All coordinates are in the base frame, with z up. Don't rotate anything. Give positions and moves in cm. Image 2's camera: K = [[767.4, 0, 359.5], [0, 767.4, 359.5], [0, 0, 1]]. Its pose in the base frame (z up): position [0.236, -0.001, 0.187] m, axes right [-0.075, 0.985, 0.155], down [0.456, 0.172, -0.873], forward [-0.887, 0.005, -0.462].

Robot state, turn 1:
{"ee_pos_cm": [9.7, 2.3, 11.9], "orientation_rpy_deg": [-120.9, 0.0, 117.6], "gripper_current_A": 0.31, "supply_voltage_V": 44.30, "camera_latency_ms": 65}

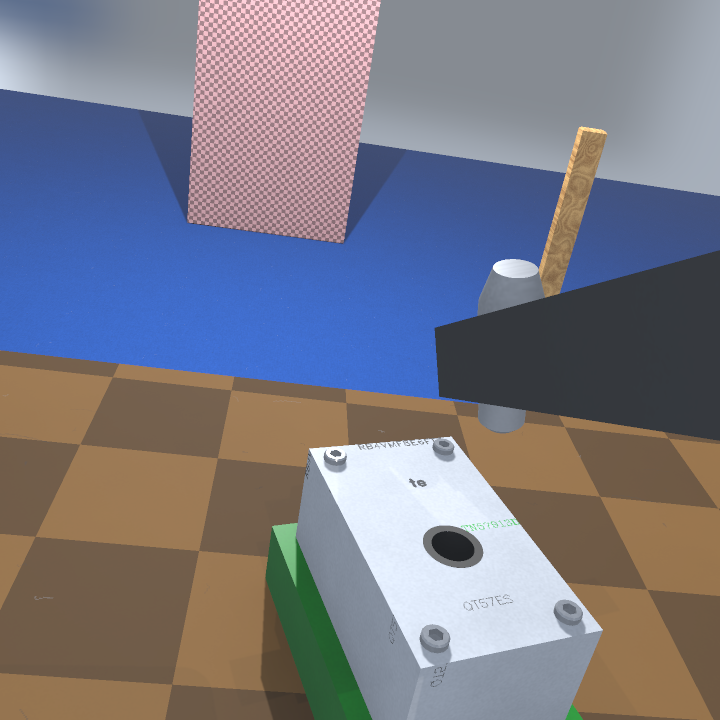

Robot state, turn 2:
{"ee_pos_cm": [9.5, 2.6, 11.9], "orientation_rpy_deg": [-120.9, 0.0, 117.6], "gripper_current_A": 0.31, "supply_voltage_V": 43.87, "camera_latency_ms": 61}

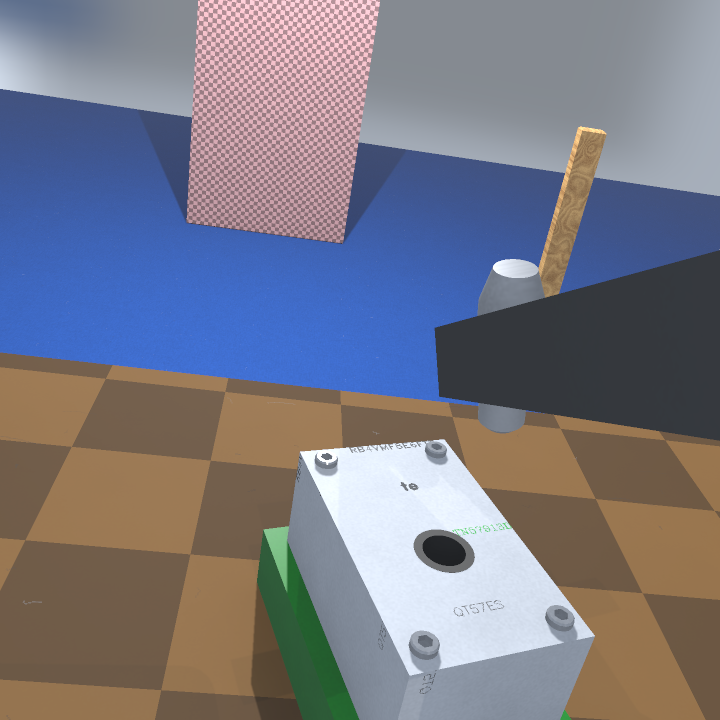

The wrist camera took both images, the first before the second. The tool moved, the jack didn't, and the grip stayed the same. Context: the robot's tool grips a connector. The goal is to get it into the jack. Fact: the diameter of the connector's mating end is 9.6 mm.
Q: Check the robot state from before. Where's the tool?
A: [9.5, 2.6, 11.9]

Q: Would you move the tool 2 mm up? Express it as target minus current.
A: [0.0, 0.0, 0.2]
